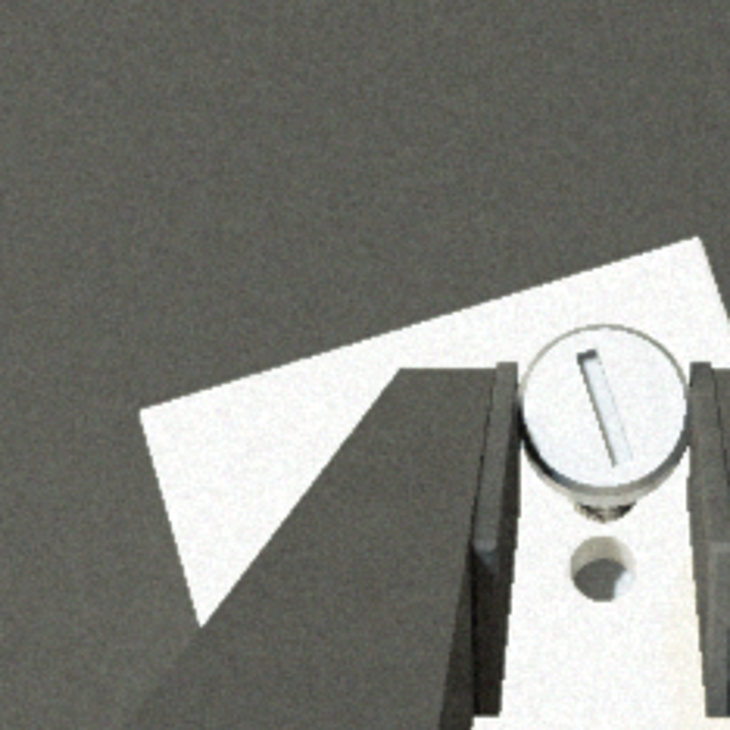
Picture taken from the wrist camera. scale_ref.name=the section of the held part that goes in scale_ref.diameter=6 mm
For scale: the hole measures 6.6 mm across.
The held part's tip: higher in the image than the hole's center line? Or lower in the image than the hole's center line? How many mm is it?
0.2 mm lower
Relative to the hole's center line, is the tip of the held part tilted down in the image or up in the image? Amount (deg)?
0 degrees
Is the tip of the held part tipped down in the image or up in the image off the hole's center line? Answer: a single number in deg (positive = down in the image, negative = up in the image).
0
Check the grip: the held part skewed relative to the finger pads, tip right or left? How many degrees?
0 degrees
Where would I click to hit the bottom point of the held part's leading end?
(603, 524)
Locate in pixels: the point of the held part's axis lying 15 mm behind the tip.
(603, 444)
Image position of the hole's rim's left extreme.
(568, 567)
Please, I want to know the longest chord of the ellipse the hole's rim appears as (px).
69
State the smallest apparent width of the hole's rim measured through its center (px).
68
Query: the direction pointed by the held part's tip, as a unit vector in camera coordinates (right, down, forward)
[-0.01, 0.22, 0.98]
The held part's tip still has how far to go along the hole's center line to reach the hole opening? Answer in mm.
Unclear from nearly end-on: about 28 to 49 mm. A look from the side would help.
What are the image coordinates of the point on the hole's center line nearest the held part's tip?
(603, 484)
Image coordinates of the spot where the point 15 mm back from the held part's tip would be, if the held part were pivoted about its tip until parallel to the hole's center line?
(603, 445)
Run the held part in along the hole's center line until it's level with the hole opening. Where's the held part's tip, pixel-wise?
(603, 569)
